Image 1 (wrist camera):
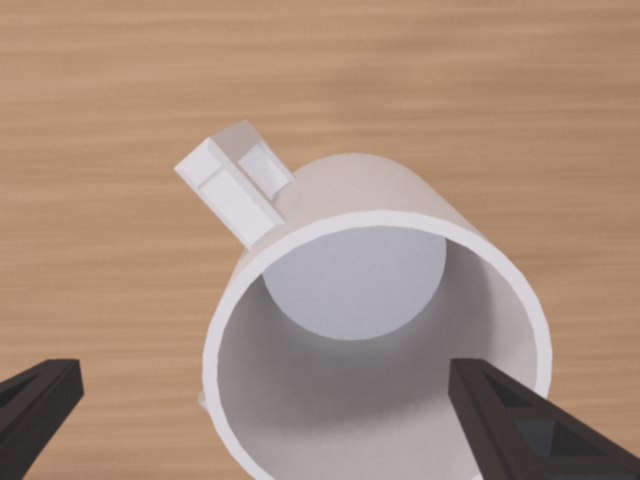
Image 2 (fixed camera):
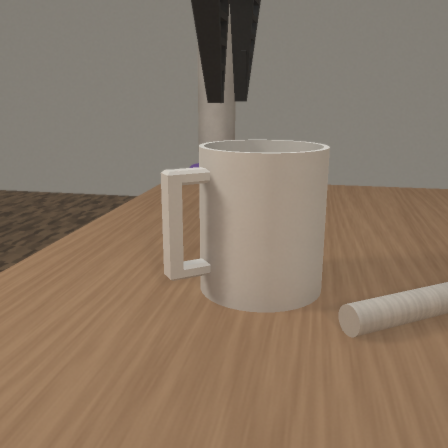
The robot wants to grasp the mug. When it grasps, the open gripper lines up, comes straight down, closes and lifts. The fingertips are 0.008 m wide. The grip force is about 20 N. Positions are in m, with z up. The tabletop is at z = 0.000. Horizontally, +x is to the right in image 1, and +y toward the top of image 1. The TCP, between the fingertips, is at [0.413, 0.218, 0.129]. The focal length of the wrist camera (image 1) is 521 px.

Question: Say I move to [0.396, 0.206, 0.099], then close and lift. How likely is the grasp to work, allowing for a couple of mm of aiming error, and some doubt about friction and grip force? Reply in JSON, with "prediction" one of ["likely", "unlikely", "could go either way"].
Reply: {"prediction": "could go either way"}
